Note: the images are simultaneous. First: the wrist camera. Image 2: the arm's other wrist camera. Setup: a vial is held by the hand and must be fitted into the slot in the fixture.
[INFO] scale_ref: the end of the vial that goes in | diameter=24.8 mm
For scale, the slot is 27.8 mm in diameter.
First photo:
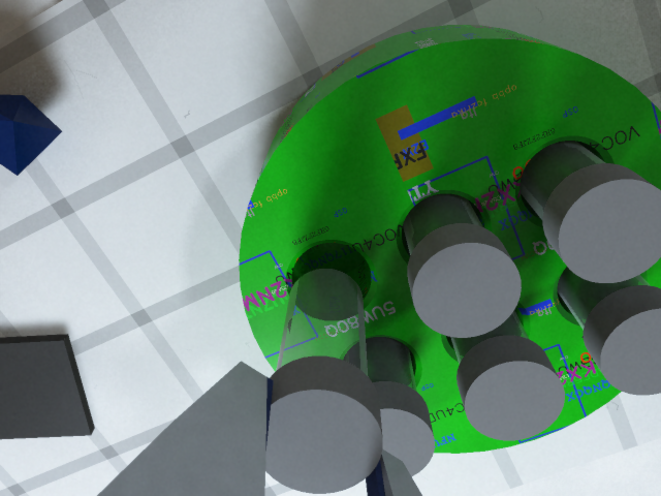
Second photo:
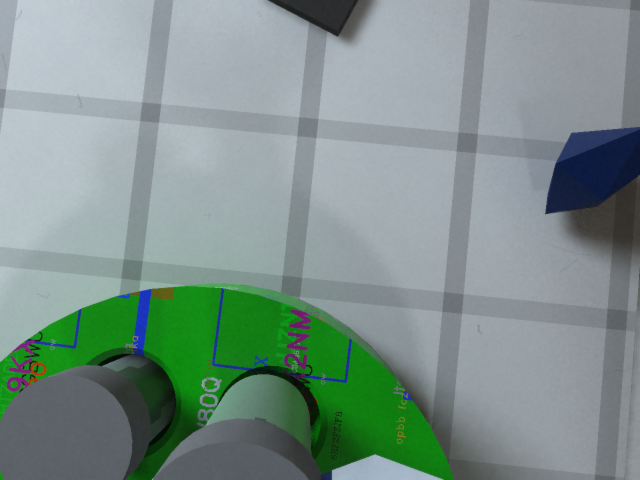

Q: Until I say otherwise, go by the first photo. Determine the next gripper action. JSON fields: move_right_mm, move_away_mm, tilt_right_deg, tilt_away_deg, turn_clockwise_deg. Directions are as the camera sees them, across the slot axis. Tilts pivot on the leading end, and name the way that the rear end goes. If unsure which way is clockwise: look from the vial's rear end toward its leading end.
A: {"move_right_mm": 1.7, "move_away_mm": -2.6, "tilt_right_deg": 1, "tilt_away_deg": 2, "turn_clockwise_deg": 0}
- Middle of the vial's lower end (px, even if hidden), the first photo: [326, 300]
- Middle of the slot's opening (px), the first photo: [331, 281]
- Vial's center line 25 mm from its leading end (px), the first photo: [323, 339]
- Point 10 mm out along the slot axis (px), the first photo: [331, 295]
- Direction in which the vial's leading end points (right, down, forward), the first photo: [0.03, -0.38, 0.92]
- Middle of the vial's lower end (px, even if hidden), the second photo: [263, 420]
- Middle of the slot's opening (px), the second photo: [270, 423]
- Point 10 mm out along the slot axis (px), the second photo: [267, 432]
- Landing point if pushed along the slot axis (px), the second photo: [266, 412]
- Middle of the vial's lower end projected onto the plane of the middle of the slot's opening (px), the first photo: [326, 288]
